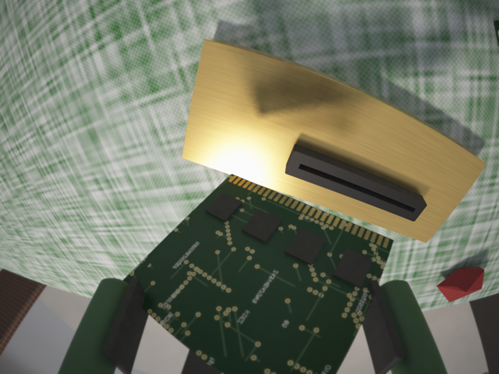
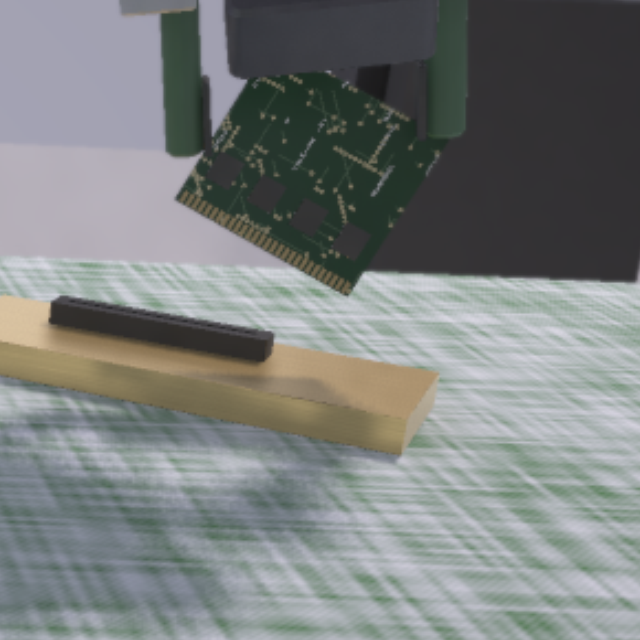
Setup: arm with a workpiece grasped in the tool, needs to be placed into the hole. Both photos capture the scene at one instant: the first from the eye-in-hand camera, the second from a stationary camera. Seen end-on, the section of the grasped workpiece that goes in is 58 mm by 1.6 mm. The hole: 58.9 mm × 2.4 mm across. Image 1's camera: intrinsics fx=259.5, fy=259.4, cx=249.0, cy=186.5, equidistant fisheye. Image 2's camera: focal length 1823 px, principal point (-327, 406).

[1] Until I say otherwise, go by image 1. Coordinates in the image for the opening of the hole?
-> (363, 190)
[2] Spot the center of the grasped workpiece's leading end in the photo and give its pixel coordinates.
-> (306, 205)
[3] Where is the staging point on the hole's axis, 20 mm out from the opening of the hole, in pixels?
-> (371, 221)
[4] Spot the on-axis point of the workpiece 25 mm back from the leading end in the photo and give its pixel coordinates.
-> (262, 266)
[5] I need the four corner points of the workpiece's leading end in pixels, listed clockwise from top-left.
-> (233, 173), (391, 238), (389, 241), (234, 177)
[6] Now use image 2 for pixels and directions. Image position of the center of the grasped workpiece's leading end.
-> (260, 248)
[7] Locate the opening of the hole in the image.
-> (160, 316)
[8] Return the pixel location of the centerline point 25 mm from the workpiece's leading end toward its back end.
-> (306, 174)
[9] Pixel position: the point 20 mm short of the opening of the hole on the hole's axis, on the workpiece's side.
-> (169, 253)
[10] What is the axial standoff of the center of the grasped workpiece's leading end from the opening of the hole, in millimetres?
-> 26.5 mm
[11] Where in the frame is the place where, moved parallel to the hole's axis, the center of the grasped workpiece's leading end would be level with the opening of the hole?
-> (247, 333)
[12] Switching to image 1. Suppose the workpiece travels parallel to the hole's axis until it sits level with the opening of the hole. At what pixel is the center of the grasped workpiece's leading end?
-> (306, 164)
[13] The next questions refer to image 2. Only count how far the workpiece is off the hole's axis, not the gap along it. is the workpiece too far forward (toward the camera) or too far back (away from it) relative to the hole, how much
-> too far forward, 7.9 mm
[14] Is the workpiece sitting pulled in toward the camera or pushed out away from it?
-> Pulled in toward the camera, 7.9 mm.
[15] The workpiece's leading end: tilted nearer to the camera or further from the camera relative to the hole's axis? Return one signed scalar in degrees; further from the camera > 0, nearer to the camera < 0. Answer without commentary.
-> -13
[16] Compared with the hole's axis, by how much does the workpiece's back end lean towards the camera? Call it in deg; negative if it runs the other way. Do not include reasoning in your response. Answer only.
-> -13
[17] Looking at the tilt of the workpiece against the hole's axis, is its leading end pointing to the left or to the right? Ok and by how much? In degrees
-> Left, 24 degrees
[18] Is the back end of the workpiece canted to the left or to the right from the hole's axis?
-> Right
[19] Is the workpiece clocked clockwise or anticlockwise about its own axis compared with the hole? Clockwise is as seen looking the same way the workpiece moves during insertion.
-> Anticlockwise
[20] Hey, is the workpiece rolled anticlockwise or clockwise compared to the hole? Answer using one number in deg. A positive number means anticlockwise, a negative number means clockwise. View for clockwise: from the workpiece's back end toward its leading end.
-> 17
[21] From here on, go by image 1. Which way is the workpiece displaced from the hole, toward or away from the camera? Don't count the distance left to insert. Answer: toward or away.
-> toward
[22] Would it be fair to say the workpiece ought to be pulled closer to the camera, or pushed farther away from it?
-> pushed
